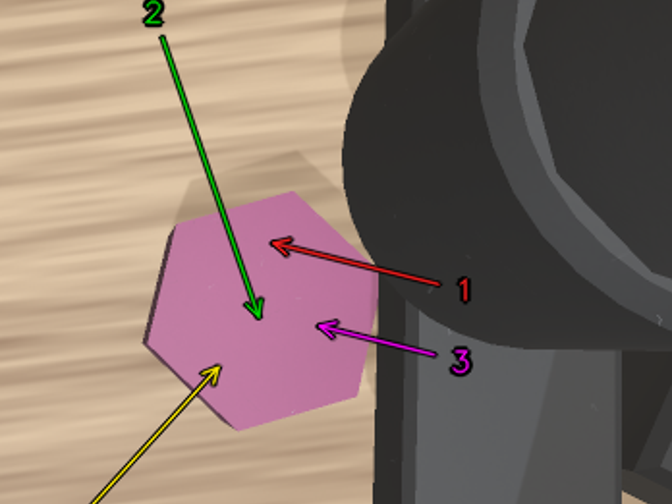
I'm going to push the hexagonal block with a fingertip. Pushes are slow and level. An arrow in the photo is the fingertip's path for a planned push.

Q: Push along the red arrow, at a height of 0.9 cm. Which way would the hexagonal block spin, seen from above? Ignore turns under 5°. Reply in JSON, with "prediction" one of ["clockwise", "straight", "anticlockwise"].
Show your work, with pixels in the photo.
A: The push goes from [438, 284] to [273, 243].
In the photo, it goes mostly left.
The center of mass is at [256, 311]. Projected to the push's height, it's at [252, 312].
The push's line passes above the center of mass.
Pushing left, above the center of mass, turns it counterclockwise.
Answer: {"prediction": "anticlockwise"}
